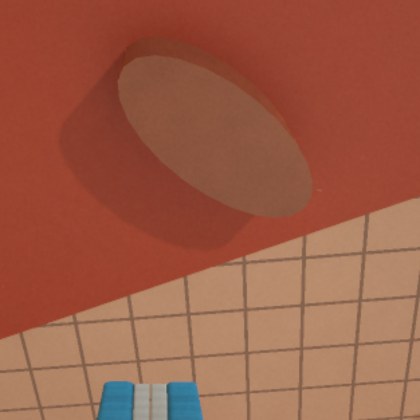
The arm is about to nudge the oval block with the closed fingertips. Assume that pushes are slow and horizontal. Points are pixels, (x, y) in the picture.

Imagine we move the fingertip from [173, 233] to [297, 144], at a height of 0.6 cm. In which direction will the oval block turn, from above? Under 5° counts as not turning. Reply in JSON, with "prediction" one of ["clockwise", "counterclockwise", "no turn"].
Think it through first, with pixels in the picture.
In the picture, it goes mostly right.
The center of mass is at [216, 128]. Projected to the push's height, it's at [214, 120].
The push's line passes below the center of mass.
Pushing right, below the center of mass, turns it counterclockwise.
Answer: {"prediction": "counterclockwise"}
